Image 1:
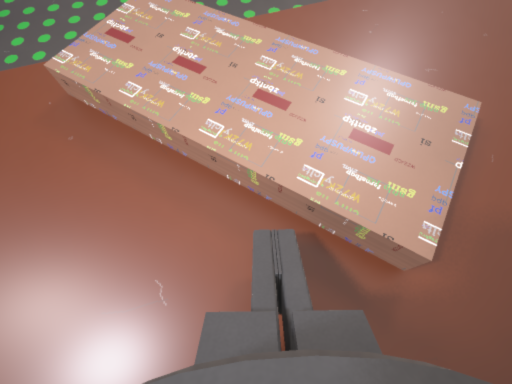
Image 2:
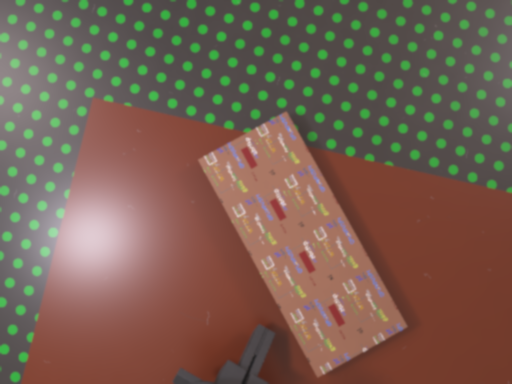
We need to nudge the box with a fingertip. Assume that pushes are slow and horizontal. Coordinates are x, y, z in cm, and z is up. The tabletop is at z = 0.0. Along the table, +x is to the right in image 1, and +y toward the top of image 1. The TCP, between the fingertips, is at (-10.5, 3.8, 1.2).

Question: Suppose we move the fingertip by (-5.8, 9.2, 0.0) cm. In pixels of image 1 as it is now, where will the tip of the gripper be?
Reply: (168, 89)

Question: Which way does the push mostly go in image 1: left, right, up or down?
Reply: up

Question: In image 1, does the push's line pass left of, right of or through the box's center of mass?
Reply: Left of it

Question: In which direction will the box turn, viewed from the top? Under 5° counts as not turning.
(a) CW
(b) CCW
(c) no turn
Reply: a
